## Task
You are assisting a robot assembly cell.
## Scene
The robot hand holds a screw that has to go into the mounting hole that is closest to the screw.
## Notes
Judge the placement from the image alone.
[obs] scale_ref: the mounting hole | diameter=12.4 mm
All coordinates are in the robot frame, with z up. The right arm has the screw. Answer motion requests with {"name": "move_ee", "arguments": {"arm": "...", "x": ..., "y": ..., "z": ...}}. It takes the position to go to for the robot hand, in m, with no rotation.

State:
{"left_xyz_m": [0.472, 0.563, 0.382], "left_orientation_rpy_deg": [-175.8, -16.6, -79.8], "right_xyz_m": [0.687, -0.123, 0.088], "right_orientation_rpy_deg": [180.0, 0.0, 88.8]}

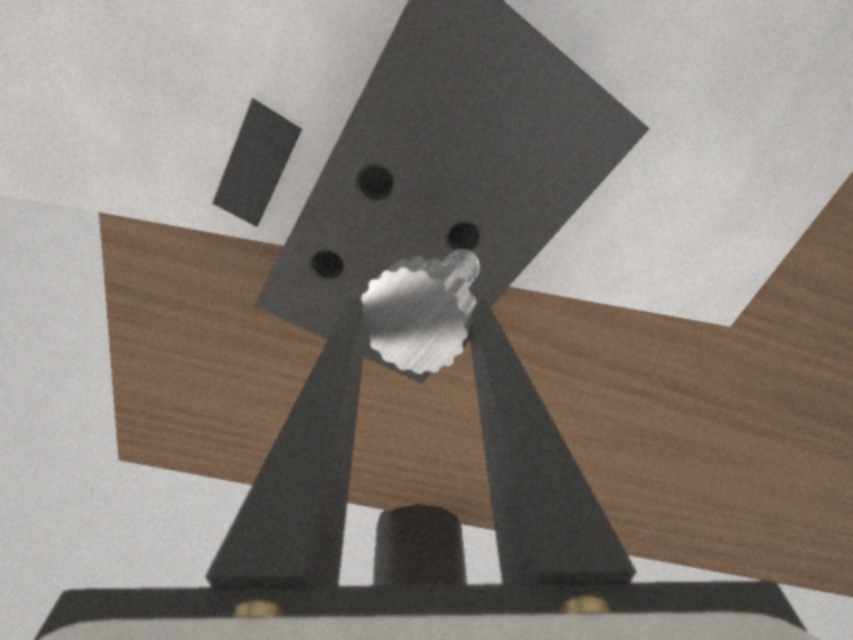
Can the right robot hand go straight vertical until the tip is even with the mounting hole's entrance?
{"name": "move_ee", "arguments": {"arm": "right", "x": 0.687, "y": -0.123, "z": 0.067}}
